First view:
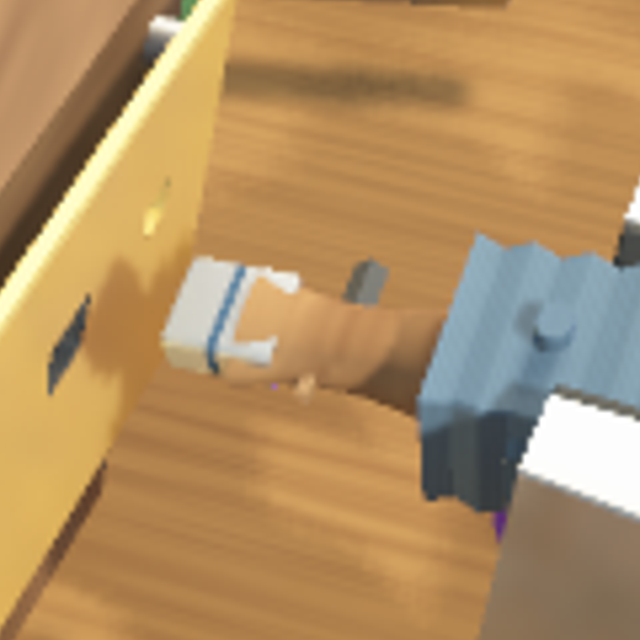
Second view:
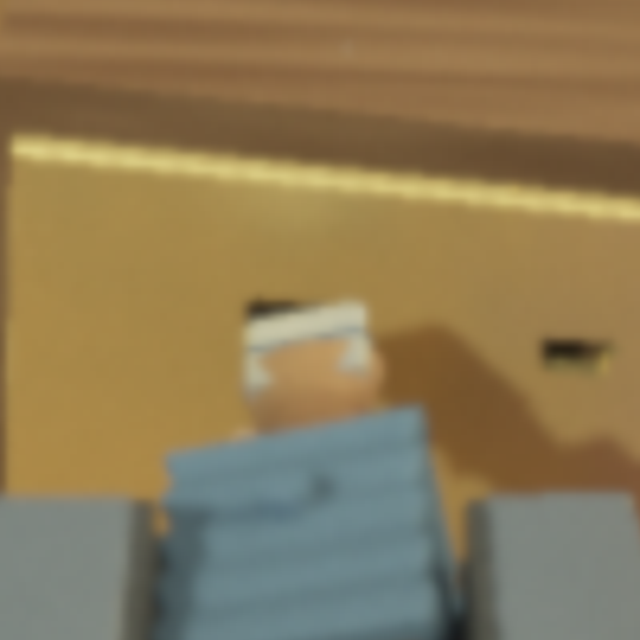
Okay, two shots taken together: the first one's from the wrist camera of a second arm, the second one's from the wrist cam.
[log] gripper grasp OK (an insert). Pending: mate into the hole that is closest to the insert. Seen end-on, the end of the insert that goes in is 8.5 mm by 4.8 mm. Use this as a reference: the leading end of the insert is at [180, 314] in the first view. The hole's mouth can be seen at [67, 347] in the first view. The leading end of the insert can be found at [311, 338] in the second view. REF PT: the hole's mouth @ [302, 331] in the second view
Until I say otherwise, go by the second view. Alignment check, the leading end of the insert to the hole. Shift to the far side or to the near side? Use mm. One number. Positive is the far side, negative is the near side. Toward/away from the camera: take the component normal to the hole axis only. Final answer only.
+6.3
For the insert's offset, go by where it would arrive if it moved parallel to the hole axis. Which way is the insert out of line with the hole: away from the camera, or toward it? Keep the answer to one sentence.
It is out of line toward the camera.
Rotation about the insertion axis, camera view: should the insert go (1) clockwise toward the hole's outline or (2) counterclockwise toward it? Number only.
1
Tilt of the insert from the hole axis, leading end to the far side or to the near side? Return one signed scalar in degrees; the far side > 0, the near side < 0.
+7
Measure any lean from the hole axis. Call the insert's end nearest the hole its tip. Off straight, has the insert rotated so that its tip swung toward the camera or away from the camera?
Away from the camera
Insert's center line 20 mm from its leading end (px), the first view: [443, 366]
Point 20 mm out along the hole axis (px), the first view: [315, 424]
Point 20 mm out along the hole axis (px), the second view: [299, 515]
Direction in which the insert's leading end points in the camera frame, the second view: [-0.04, -0.48, 0.88]
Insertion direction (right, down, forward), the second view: [-0.02, -0.58, 0.82]
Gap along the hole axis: 8.3 mm
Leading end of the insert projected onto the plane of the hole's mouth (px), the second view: [312, 267]
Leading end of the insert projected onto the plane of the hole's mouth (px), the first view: [77, 284]
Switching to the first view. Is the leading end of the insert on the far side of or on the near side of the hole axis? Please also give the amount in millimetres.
3.8 mm to the near side
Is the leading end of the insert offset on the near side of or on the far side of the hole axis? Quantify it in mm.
3.8 mm to the near side
